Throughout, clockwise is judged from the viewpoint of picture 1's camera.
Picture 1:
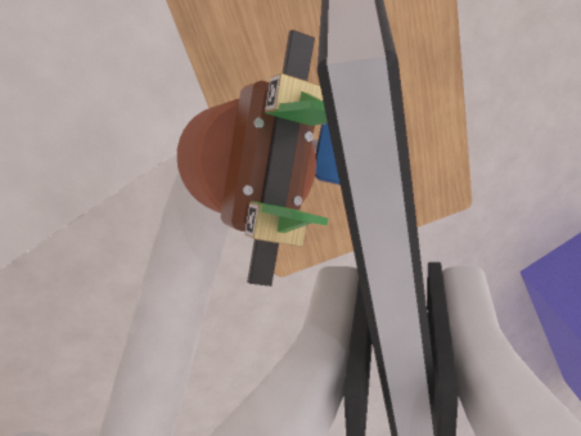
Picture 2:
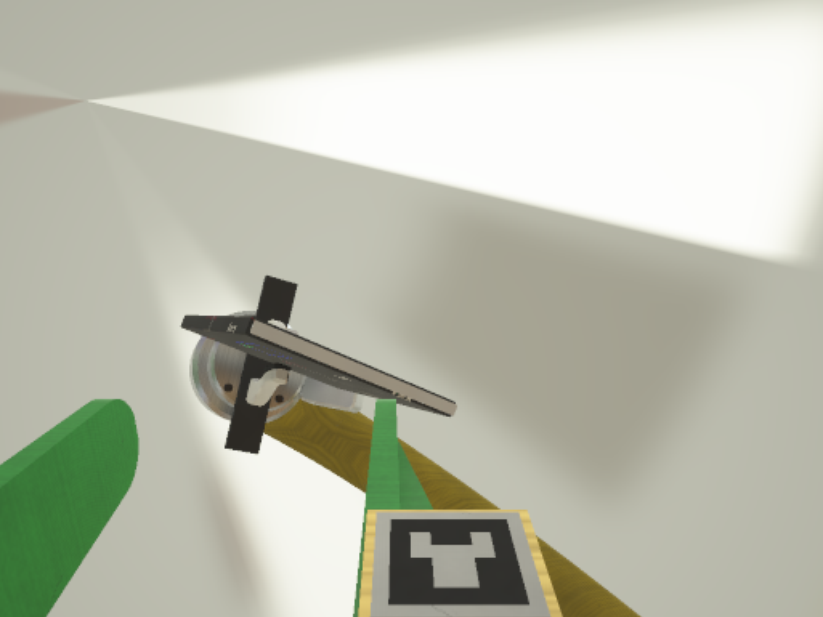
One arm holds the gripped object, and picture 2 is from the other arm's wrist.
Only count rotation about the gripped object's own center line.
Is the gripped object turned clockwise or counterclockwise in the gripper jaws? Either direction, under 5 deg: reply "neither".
counterclockwise
